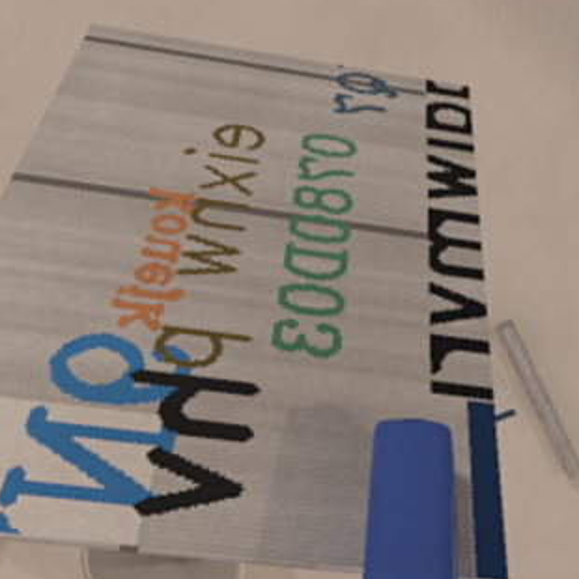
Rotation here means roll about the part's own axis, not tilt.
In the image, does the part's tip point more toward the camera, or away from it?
away
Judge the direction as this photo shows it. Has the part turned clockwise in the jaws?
yes
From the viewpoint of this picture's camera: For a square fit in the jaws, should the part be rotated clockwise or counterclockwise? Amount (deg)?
counterclockwise, 15°
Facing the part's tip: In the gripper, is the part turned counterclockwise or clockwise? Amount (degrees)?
counterclockwise, 15°
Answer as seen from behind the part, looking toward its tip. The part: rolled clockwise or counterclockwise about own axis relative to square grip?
clockwise
